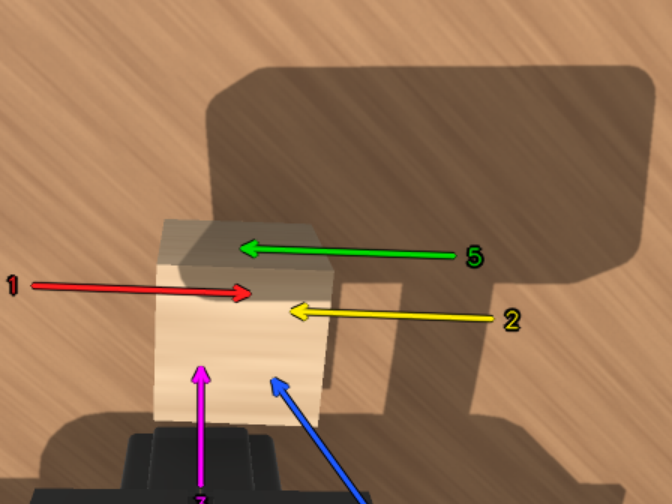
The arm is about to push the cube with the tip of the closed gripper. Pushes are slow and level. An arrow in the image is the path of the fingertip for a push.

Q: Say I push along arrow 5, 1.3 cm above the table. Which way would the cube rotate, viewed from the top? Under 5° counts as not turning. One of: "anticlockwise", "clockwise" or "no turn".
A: anticlockwise
